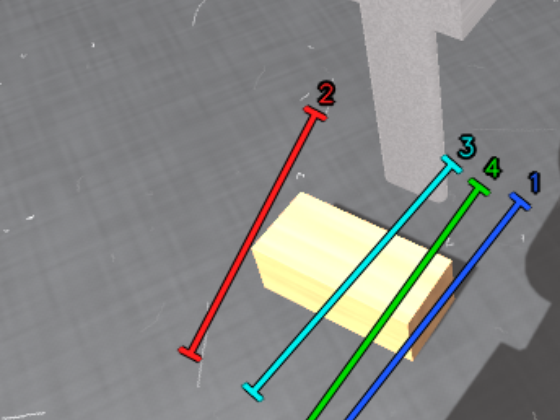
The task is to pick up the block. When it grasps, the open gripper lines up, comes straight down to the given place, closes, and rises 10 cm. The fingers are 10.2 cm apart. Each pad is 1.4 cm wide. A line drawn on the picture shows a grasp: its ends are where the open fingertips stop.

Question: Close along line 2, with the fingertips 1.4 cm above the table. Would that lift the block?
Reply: No
